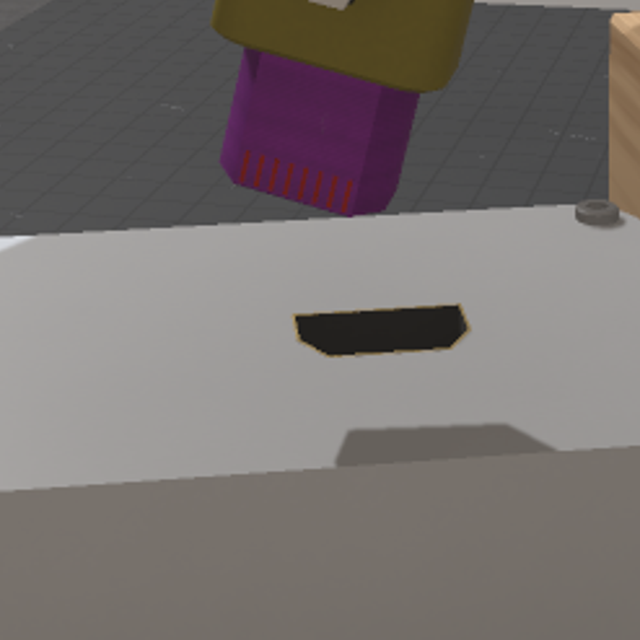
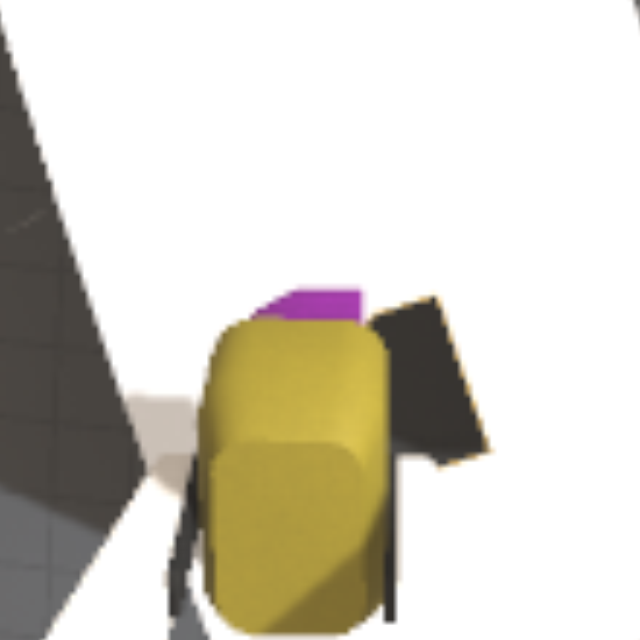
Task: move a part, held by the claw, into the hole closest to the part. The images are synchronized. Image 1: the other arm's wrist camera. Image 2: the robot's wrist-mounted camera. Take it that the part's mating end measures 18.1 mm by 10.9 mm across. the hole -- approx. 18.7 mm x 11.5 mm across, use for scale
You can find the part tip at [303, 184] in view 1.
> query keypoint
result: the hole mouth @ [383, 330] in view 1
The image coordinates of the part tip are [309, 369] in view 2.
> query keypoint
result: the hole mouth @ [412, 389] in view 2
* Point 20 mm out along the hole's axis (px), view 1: [380, 157]
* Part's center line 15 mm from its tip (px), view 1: [334, 50]
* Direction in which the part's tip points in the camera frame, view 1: [-0.22, 0.95, 0.21]
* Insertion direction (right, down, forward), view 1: [0.02, 0.98, 0.19]
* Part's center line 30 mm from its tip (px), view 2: [292, 514]
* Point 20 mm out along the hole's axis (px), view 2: [408, 430]
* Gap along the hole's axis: 20.0 mm
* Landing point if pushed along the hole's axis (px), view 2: [322, 334]
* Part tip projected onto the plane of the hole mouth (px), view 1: [307, 364]
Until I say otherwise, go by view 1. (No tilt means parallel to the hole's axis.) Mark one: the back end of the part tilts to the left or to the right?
right
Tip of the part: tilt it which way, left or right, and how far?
13.6° to the right
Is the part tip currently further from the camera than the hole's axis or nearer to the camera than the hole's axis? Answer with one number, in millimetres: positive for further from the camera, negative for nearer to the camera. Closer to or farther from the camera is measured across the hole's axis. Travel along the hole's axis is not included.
-8.2
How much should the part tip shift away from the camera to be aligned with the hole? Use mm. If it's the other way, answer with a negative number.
+8.2
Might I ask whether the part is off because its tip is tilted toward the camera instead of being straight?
No
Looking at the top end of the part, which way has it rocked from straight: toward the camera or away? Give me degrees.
Toward the camera, 1.8°
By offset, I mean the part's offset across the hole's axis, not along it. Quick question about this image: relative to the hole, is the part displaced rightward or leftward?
It's displaced leftward.
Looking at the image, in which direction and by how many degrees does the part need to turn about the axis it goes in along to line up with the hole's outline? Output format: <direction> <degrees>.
counterclockwise 18.3
